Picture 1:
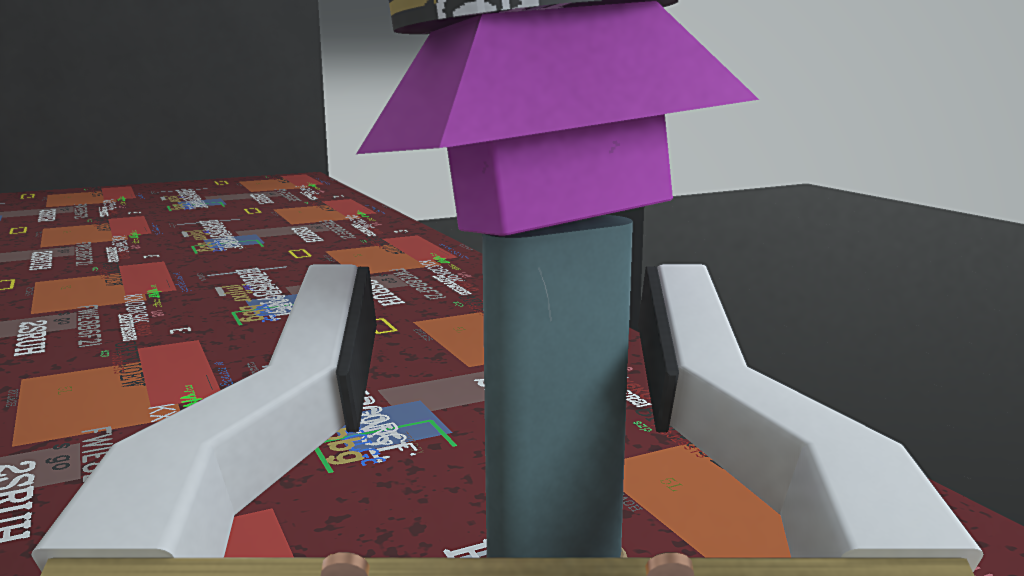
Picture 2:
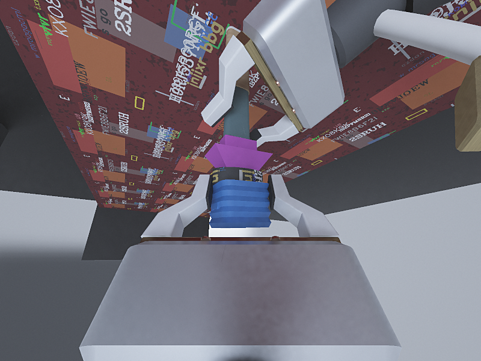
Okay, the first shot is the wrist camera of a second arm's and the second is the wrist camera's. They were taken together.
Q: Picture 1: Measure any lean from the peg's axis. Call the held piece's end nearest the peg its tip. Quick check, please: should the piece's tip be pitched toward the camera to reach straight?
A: No

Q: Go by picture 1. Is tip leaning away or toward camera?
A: toward

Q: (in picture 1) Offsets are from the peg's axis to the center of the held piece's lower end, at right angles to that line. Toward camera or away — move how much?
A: 2.2 mm away from the camera.

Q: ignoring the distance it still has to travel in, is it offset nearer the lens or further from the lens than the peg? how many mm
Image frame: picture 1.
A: nearer the lens, 2.2 mm

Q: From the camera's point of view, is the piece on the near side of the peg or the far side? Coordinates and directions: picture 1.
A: The near side.

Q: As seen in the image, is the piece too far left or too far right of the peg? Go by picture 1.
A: Too far right

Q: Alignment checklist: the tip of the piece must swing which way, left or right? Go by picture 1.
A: left

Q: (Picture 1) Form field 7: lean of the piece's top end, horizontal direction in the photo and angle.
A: Left, 8°

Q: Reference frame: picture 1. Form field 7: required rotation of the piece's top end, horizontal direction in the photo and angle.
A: Right, 8°
